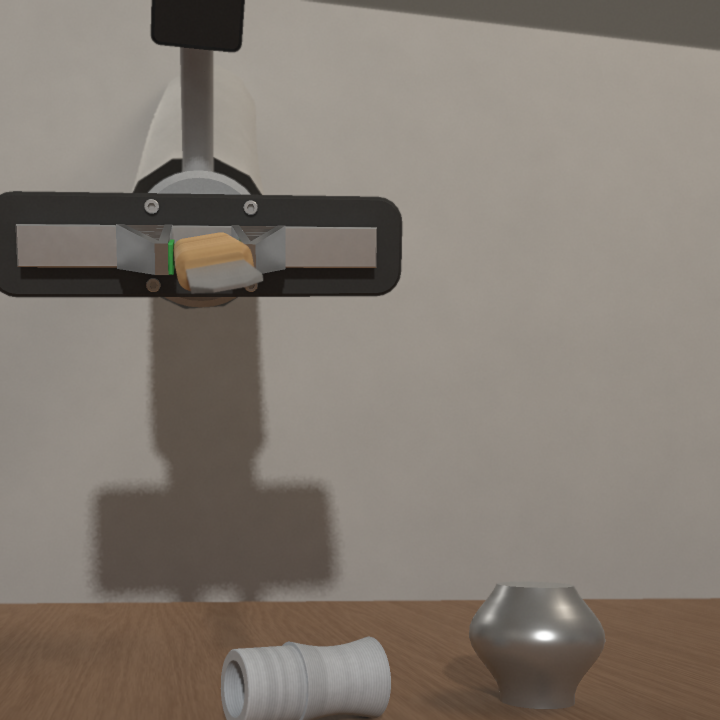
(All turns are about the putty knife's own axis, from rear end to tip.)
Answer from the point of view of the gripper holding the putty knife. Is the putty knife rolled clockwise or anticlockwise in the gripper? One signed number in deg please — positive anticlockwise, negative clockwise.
-10
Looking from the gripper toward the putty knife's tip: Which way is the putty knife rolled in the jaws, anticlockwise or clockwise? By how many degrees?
clockwise, 10°
